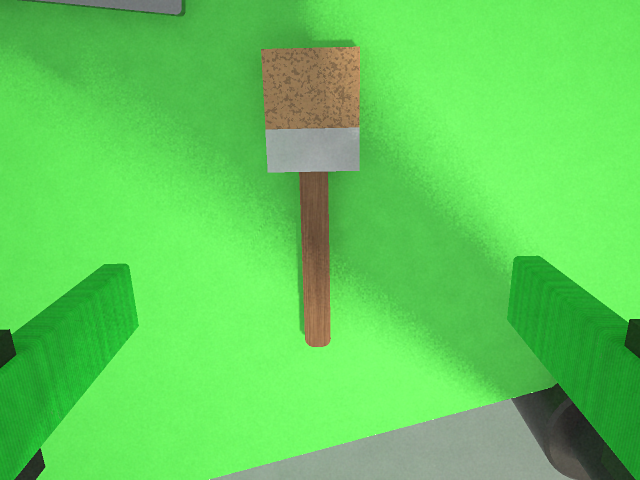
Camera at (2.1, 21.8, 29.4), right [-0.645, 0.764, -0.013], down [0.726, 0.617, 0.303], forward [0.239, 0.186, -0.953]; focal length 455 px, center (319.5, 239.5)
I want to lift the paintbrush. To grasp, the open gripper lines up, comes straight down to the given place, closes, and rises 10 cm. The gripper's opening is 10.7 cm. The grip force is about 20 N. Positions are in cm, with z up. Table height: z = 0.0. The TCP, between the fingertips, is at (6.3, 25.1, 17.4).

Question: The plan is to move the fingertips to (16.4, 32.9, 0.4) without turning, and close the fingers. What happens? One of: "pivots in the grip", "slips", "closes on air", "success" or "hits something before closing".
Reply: closes on air

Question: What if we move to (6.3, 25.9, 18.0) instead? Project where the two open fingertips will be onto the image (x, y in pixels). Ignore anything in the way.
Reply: (149, 319) and (535, 313)

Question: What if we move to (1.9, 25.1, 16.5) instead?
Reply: (231, 175) and (611, 166)

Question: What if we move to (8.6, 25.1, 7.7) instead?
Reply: (187, 246) and (399, 242)

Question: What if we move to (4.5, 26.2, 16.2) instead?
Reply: (211, 258) and (560, 251)
